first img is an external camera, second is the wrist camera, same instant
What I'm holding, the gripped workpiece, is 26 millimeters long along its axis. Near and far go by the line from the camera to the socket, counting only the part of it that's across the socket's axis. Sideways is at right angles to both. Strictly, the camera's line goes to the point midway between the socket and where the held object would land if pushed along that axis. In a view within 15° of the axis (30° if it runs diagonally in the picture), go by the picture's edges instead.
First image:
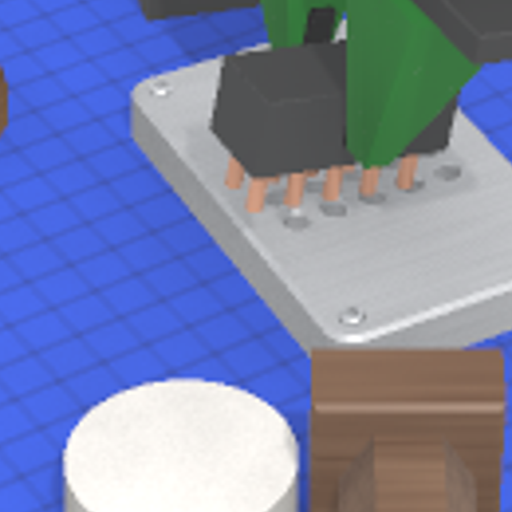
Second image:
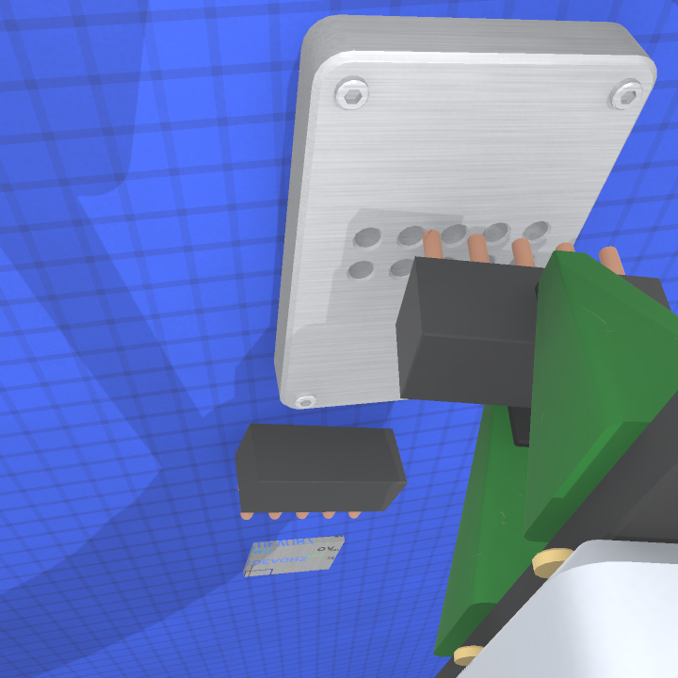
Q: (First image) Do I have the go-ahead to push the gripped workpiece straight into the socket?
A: Not yet. Swing the gripped workpiece's tail end 9° to the left and 6° nearer to the camera, pivoting on its leading end. Shift the gripped workpiece 7.9 mm to the right and 6.8 mm further from the camera. Then push it straight in.

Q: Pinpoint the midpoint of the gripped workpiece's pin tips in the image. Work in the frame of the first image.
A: (319, 184)

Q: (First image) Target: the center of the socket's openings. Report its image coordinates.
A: (362, 183)

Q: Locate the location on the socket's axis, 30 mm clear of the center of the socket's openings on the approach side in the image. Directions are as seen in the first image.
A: (366, 55)

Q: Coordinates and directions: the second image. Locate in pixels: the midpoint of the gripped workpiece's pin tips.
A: (513, 260)

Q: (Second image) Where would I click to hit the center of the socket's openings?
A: (449, 252)

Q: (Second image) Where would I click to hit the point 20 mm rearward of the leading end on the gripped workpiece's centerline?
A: (532, 347)

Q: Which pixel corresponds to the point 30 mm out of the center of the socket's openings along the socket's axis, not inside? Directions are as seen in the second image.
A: (502, 384)

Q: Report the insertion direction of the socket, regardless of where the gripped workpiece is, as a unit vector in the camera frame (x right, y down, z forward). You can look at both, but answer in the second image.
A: [-0.19, -0.77, 0.61]

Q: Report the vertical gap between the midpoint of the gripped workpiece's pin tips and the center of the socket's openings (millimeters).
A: 5.0 mm

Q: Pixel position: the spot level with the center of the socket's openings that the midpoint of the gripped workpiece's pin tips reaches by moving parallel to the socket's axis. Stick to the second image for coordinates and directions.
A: (504, 241)

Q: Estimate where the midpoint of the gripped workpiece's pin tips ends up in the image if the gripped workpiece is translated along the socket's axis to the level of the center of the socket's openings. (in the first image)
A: (319, 205)

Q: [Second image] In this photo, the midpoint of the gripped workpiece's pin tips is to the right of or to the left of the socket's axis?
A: Right
